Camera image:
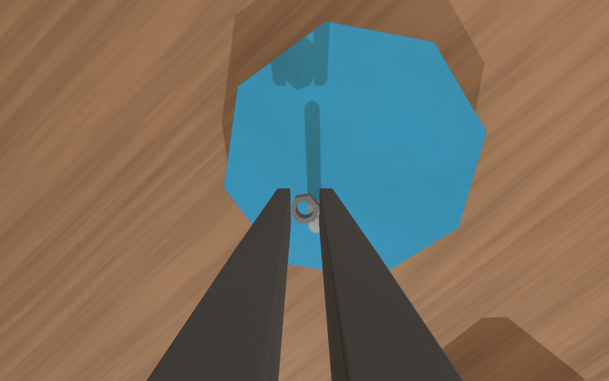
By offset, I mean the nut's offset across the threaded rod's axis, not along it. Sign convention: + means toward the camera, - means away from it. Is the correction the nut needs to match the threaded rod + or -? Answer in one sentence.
The correction is -.
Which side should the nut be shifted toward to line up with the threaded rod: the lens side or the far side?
the far side
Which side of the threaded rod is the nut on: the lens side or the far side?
the lens side
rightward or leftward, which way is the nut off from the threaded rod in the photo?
leftward
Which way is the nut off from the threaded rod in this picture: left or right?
left
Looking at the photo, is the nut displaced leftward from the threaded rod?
Yes
